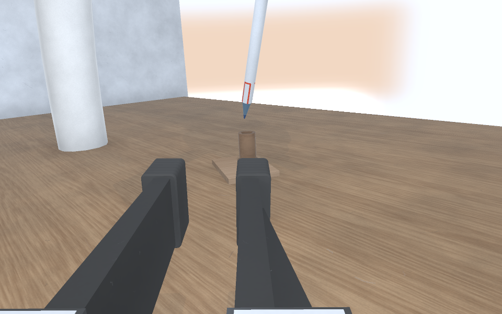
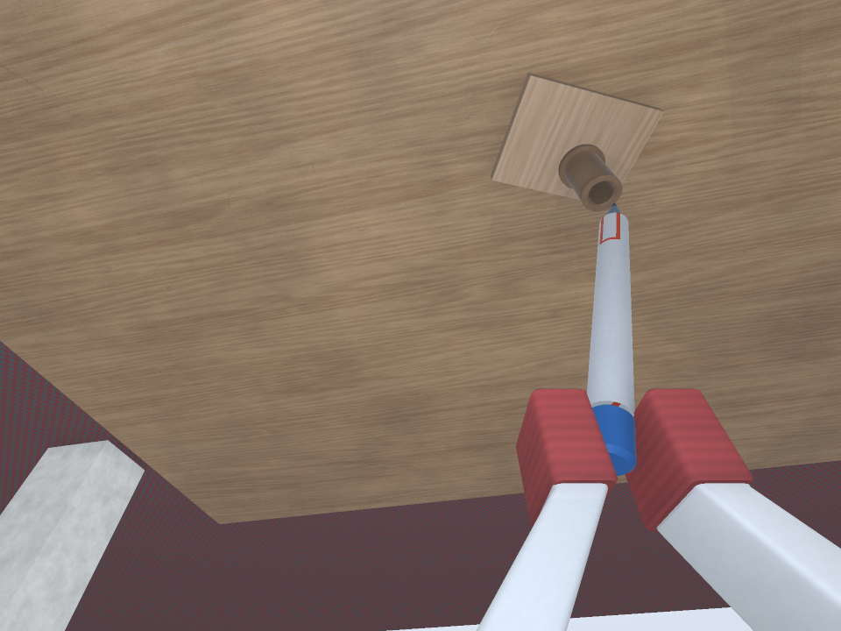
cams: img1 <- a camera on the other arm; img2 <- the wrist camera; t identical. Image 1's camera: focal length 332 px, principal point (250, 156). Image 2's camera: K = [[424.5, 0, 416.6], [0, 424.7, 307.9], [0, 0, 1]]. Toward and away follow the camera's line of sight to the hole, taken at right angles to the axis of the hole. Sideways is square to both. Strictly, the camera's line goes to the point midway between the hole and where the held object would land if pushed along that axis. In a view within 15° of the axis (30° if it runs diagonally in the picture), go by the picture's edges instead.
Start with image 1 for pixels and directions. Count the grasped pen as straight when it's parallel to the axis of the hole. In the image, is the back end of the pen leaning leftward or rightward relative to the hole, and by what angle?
Rightward, 10°
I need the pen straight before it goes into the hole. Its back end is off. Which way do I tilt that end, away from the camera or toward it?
Away from the camera.
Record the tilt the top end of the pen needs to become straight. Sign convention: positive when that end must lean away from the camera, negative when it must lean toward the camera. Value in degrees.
19°
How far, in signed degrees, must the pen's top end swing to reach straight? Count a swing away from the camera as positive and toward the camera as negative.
+19°
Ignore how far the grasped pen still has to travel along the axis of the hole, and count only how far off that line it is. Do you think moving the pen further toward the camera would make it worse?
Yes
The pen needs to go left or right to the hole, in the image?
Right
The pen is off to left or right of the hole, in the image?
Left
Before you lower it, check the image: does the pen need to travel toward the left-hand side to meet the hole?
No
